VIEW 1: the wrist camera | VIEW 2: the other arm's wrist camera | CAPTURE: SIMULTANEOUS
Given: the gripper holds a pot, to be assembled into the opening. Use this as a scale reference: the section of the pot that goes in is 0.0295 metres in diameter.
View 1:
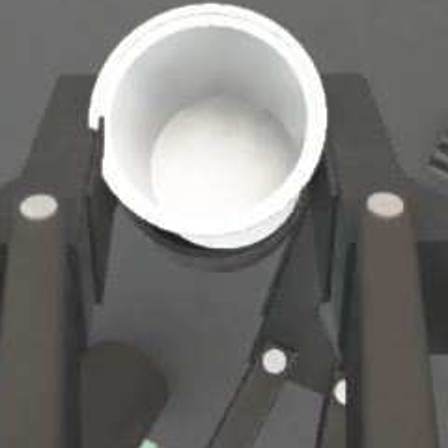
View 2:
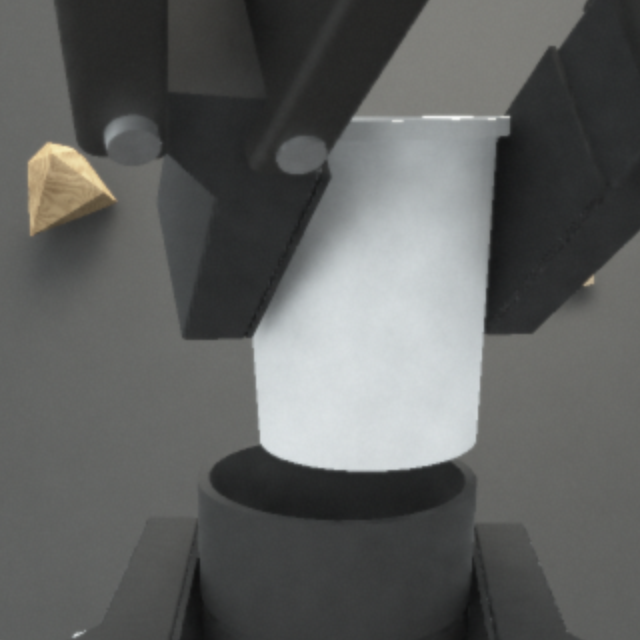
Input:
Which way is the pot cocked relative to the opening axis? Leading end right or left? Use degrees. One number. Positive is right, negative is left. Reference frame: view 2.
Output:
+2
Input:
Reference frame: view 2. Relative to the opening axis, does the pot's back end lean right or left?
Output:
left
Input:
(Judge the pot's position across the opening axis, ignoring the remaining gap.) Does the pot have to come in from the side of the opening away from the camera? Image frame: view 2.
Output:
No
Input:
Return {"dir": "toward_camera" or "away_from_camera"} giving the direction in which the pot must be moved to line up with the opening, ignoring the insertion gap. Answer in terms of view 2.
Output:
{"dir": "away_from_camera"}
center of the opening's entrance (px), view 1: [211, 156]
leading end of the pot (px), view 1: [224, 168]
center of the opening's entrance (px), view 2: [337, 474]
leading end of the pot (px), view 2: [367, 435]
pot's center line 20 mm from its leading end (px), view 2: [367, 288]
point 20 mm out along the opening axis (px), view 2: [340, 333]
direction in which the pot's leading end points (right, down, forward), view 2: [0.01, 0.94, 0.35]
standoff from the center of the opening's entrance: 6.5 mm
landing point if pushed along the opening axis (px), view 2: [366, 480]
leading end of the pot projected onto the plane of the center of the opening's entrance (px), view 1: [225, 175]
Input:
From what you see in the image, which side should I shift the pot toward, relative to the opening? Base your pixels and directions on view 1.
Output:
The left
